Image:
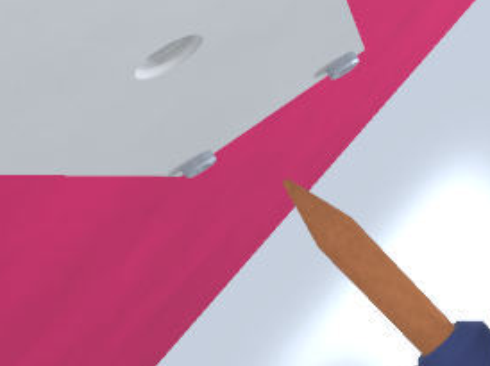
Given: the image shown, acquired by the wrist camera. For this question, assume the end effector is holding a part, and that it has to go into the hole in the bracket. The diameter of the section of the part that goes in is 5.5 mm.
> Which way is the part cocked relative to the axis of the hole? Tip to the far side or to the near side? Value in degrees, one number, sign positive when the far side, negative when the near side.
2.8

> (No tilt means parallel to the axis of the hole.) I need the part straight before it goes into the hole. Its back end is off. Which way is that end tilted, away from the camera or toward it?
Toward the camera.

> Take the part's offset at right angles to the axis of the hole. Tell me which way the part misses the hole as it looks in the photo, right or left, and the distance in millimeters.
Right, 2.1 millimeters

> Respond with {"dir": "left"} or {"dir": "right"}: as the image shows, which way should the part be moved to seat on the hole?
{"dir": "left"}

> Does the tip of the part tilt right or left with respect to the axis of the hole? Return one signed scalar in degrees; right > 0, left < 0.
-7.4

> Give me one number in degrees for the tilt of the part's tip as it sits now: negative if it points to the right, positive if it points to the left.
+7.4°

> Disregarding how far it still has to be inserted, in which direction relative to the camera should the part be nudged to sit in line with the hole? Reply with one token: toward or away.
toward

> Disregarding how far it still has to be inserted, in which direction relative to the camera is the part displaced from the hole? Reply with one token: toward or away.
away

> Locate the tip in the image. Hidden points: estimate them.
(285, 180)

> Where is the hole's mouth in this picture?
(169, 57)

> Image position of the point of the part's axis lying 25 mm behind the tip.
(429, 330)

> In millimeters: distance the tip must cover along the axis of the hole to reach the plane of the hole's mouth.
17.3 mm

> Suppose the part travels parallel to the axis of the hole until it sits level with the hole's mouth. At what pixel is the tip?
(188, 51)

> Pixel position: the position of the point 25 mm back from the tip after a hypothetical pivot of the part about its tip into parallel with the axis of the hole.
(408, 345)

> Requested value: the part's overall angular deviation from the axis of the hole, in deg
7.9 degrees
